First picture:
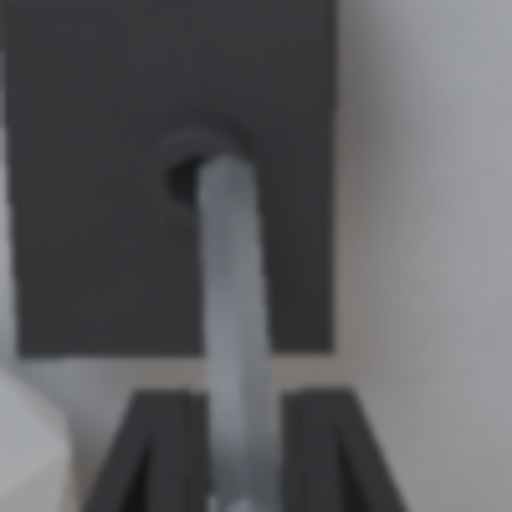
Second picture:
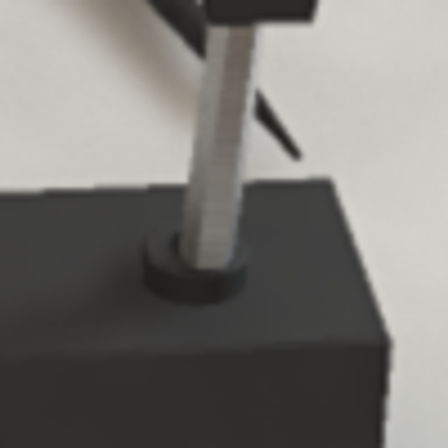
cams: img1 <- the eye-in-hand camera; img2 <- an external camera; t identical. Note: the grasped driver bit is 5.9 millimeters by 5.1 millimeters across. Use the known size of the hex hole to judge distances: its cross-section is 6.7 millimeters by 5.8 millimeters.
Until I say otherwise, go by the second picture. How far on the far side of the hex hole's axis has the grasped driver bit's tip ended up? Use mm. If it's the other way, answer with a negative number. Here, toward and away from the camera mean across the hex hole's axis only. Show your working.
The second picture: tip at (205, 257), hex hole at (195, 245)
The first picture: tip at (226, 179), hex hole at (197, 182)
Let g be the gap along the axis, d the offset away from the second picture's camera, and s the offset to the right in the second picture
s ≈ 1.1 mm
In the second picture it looks -1.2 mm out along the axis: 0.85 g + 0.53 d = -1.2
In the first picture it looks 2.8 mm across the axis (right is positive): -0.99 d + 0.17 s = 2.8
Solving: g = 0.2 mm, d = -2.6 mm
=> -2.6
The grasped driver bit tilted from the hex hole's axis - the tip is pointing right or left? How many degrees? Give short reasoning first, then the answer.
Tip at (205, 257)
20 mm back along its center line: (227, 99)
If it were straight, that would be at (216, 95)
The difference has a component of 10.6 px right
At about 9.62 px/mm, that's 10.6 / 9.62 = 1.1 mm
Its rear end leans asin(1.1 / 20) = 3° that way, so its tip points left
=> Left, 3°
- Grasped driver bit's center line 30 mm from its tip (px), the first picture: (240, 406)
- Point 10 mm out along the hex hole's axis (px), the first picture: (195, 253)
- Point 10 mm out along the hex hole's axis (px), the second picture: (200, 165)
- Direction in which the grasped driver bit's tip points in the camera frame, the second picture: [-0.12, 0.85, 0.52]
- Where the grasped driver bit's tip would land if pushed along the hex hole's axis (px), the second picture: (204, 260)
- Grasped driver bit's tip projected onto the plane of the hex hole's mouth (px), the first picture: (226, 177)
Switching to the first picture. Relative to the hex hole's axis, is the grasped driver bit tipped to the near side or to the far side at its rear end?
Near side
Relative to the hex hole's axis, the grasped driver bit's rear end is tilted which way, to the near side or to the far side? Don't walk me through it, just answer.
Near side
